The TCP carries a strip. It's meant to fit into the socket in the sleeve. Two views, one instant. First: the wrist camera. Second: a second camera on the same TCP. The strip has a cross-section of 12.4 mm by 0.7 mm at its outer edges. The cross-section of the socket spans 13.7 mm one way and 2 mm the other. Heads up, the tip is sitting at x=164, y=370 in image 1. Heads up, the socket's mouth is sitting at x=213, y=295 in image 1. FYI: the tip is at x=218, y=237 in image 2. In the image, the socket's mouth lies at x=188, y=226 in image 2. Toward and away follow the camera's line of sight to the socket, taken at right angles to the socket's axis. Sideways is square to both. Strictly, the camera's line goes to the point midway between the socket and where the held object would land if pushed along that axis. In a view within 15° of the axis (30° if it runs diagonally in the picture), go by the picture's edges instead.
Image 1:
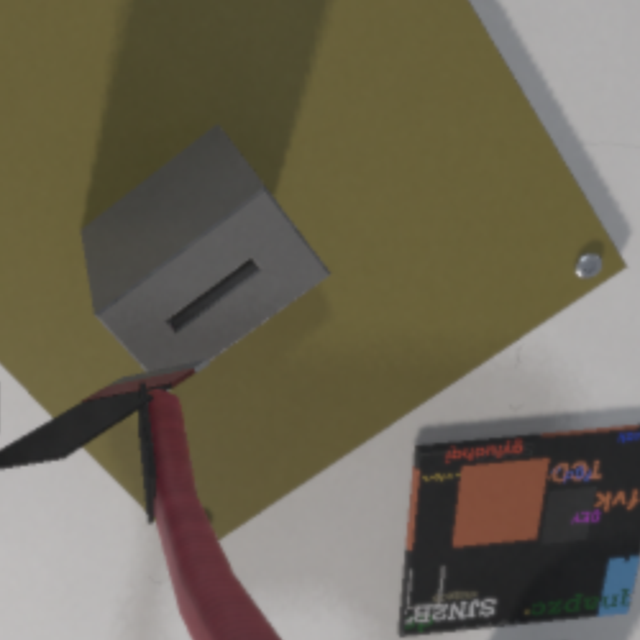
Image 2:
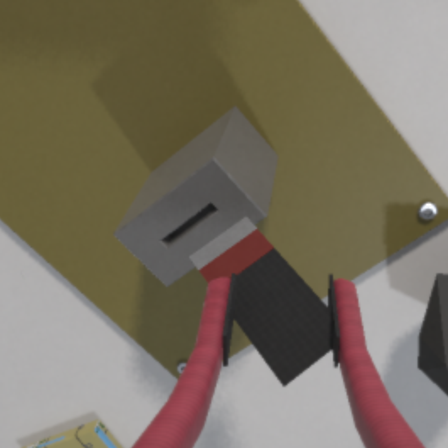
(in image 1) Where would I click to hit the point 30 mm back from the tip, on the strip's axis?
x=24, y=457
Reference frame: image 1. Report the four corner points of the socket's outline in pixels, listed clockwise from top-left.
x=167, y=321, x=251, y=258, x=260, y=269, x=176, y=331
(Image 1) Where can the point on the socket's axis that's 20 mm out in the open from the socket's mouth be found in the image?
x=246, y=369
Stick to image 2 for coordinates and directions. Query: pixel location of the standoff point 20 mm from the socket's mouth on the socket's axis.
x=166, y=281
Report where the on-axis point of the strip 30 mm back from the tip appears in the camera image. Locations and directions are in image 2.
x=309, y=349
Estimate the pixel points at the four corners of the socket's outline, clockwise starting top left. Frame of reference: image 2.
x=160, y=241, x=211, y=203, x=217, y=210, x=167, y=247
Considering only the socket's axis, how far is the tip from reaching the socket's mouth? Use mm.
12 mm
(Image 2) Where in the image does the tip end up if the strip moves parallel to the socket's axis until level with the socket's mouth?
x=227, y=207
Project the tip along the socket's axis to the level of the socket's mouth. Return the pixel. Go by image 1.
x=152, y=326
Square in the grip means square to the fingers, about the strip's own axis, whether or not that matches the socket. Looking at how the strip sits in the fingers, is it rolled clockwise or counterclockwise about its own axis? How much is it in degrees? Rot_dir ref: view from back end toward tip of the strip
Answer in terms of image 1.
counterclockwise, 22°
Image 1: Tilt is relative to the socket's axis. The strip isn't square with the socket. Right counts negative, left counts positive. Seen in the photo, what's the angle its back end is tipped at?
28°
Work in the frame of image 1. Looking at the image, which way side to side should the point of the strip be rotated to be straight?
Left
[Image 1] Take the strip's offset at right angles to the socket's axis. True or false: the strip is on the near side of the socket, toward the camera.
False
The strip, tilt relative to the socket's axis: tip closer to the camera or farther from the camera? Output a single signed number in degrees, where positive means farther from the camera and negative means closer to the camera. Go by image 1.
23
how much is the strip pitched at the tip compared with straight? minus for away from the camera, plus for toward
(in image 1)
-23°
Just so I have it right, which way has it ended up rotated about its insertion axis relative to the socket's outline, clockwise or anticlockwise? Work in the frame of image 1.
Clockwise
